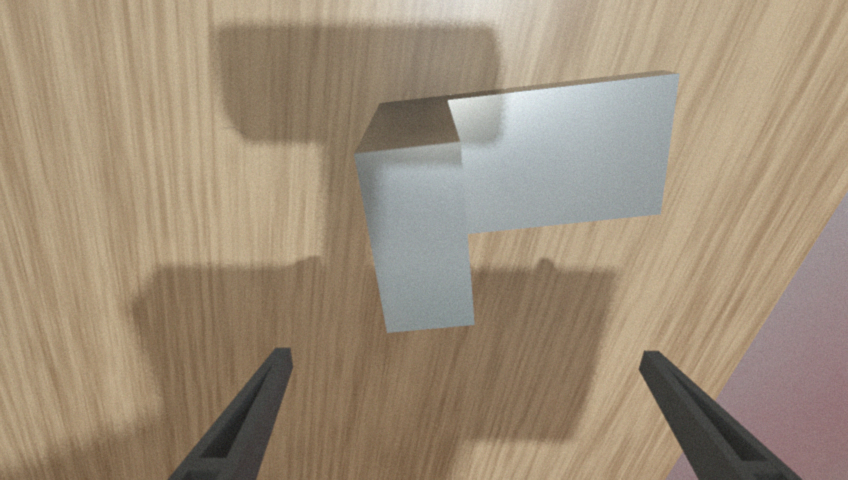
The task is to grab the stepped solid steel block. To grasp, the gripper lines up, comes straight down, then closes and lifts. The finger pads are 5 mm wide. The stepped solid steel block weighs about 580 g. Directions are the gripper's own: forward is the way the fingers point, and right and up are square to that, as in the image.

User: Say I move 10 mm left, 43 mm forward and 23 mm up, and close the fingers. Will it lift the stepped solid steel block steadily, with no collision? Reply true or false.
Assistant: true
